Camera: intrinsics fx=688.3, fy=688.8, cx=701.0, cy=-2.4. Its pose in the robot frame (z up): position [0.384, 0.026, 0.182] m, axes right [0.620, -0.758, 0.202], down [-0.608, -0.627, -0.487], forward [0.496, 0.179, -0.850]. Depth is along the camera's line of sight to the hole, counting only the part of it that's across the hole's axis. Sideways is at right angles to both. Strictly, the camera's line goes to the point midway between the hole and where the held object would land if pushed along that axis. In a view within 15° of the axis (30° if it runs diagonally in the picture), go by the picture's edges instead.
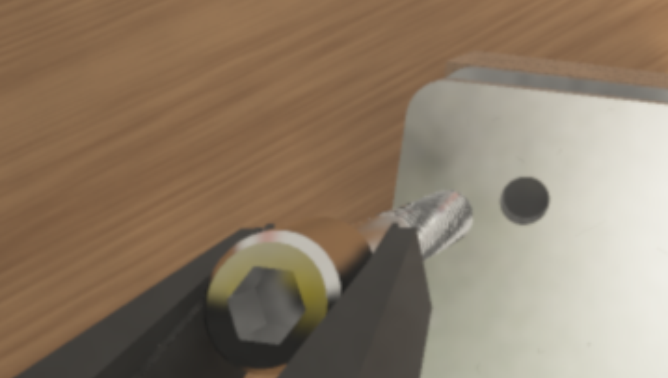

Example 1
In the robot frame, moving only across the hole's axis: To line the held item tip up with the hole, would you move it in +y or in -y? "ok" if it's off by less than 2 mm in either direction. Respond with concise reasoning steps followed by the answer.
Move right ≈ 9.8 mm, along [0.34, -0.93, -0.15]
Move away from the camera ≈ -3.2 mm, along [-0.86, -0.24, -0.45]
y: 9.8 × -0.93 + -3.2 × -0.24 = -8.3 mm
=> -y
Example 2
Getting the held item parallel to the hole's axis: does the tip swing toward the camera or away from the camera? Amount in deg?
2° toward
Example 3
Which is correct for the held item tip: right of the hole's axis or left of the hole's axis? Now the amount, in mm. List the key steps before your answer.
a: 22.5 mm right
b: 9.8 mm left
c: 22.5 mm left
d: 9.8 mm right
Tip at (448, 216), hole at (524, 200)
Gap along the axis ≈ 12.2 mm
Pushed straight in, it lands at (462, 194)
Its miss has a component of 58.3 px left
Scale that way ≈ 5.96 px/mm
Offset = 58.3 / 5.96 = 9.8 mm
=> b
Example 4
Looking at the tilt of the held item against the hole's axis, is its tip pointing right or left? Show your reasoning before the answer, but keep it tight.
Tip at (448, 216)
30 mm back along its center line: (344, 266)
If it were straight, that would be at (391, 299)
The difference has a component of 57.4 px left
At about 9.52 px/mm, that's 57.4 / 9.52 = 6.0 mm
Its rear end leans asin(6.0 / 30) = 12° that way, so its tip points right
=> right
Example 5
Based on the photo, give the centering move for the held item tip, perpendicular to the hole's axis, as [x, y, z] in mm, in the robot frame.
[6.1, -8.3, -0.1]
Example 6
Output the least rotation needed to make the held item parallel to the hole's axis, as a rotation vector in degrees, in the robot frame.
[11, 1, 5]
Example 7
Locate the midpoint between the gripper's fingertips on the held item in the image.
(343, 262)
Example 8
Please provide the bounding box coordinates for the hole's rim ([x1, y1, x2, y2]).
[499, 176, 549, 225]
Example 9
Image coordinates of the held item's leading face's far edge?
(435, 239)
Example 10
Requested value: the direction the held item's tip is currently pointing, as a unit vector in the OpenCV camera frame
[0.01, 0.13, 0.99]
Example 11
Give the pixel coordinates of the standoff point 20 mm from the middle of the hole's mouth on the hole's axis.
(511, 239)
